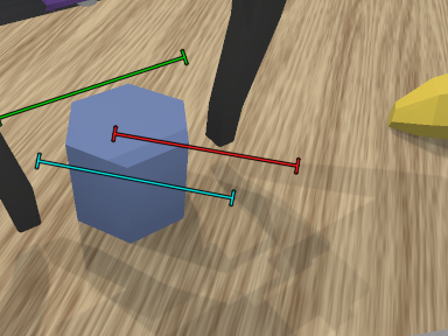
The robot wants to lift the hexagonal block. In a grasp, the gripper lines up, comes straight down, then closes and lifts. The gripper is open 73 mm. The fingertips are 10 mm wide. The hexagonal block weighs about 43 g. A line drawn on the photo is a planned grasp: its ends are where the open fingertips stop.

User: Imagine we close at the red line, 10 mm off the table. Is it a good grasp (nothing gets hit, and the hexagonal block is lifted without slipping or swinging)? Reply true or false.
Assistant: false
